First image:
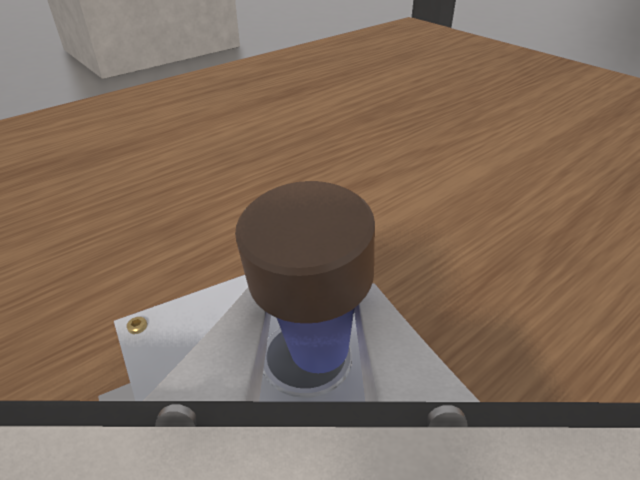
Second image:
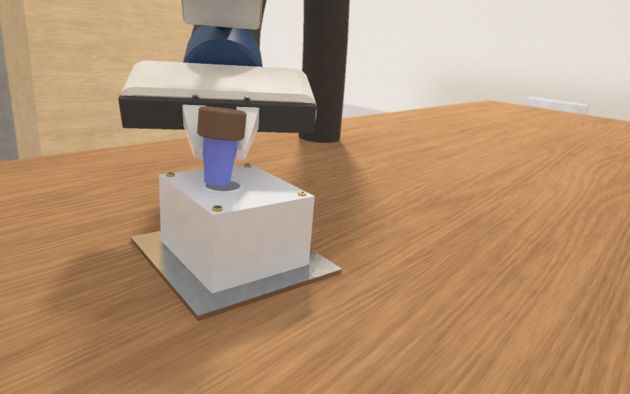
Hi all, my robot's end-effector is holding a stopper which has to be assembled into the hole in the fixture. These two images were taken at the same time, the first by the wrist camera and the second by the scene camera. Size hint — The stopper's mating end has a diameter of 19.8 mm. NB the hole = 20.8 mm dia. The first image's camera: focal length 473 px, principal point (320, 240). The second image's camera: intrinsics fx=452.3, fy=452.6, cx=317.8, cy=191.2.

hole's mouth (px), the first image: (306, 354)
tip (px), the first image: (319, 347)
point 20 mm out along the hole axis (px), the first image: (304, 301)
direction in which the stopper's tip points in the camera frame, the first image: [0.07, 0.72, 0.69]
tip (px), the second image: (217, 182)
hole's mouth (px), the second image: (222, 185)
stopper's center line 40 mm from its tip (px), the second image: (222, 116)
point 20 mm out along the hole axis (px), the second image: (223, 153)
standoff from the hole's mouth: 2.1 mm
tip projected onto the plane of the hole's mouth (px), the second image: (217, 185)
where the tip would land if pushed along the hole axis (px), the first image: (319, 352)

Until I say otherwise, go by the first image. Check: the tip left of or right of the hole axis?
right

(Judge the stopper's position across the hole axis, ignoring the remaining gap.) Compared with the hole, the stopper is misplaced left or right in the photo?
Right

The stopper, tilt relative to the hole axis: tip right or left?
right

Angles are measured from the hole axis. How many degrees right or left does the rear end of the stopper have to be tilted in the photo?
4° right.

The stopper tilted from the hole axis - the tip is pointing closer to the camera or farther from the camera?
farther

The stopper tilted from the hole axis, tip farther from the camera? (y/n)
yes

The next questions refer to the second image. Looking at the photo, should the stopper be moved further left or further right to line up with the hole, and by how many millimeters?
Further right, 3.5 mm

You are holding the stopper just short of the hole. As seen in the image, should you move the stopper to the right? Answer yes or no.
Yes
